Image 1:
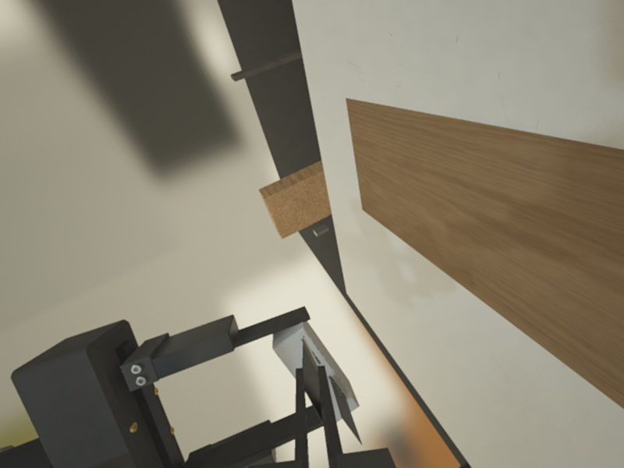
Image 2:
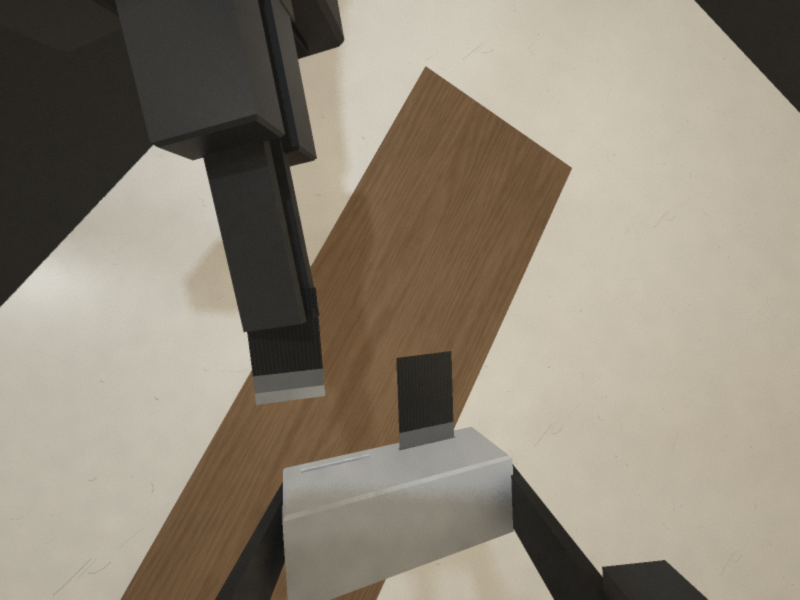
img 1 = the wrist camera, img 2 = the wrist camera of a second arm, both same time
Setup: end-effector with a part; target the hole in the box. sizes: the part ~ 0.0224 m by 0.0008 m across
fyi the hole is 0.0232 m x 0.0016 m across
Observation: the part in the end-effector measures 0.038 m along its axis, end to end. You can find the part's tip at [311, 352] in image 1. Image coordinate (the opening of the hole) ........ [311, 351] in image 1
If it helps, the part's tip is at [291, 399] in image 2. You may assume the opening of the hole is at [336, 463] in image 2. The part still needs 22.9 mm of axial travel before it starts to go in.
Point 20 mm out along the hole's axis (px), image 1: [315, 370]
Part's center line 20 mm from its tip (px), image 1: [312, 376]
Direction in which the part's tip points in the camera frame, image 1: [-0.02, -0.14, 0.99]
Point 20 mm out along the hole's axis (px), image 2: [333, 406]
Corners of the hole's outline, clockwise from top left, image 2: [301, 469], [368, 454], [369, 456], [301, 472]
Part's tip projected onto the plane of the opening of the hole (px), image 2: [295, 464]
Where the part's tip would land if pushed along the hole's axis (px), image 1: [307, 332]
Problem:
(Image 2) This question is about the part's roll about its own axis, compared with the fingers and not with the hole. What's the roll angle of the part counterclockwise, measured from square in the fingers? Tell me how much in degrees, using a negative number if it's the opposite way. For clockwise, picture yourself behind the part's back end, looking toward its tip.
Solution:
+21
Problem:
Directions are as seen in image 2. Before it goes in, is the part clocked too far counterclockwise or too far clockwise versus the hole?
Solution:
clockwise
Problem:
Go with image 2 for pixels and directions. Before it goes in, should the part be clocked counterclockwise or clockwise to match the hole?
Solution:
counterclockwise
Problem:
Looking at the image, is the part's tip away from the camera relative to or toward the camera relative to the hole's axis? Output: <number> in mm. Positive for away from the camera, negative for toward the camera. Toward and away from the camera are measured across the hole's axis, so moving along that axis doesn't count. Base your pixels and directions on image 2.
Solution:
+4.3
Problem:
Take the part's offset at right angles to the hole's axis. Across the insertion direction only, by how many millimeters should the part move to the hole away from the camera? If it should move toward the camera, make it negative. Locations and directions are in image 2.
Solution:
-4.3 mm
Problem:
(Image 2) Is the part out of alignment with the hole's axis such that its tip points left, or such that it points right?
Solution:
Right
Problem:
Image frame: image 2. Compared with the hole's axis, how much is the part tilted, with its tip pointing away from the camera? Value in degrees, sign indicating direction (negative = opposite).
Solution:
+6
